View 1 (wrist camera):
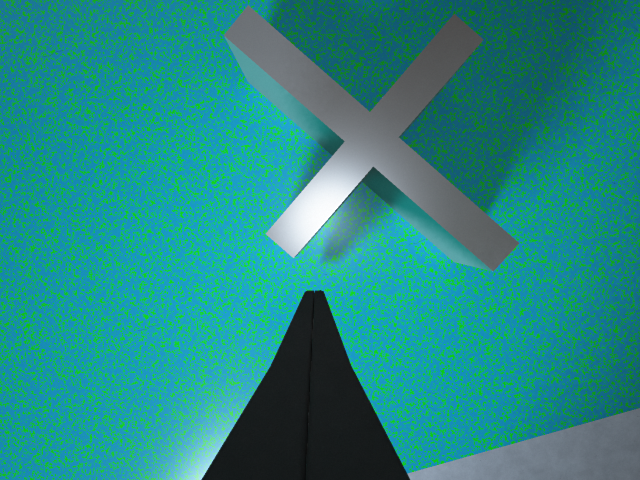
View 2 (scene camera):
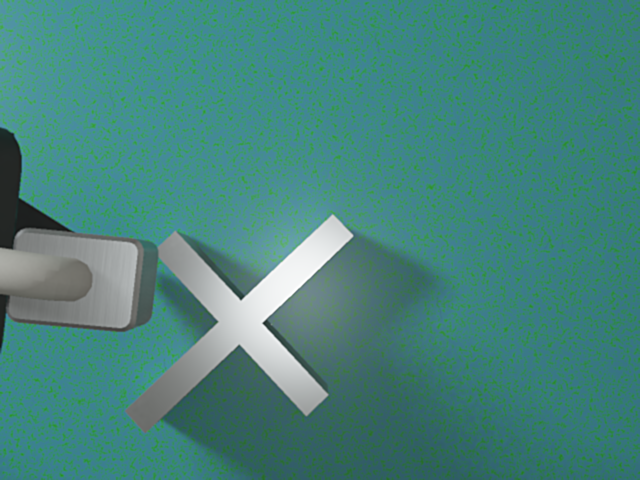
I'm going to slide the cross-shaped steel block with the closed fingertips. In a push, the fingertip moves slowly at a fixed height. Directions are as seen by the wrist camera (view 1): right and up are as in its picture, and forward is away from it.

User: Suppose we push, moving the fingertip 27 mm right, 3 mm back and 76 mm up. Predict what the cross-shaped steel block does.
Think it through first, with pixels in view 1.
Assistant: The push goes from (314, 293) to (368, 141).
In view 1, it goes mostly up.
The center of mass is at (365, 151).
The push's line passes through the center of mass.
Pushing up, through the center of mass, slides it with almost no turn.
Answer: It slides along with almost no turn.

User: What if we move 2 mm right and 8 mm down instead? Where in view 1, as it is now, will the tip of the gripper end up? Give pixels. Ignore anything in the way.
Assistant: (319, 308)
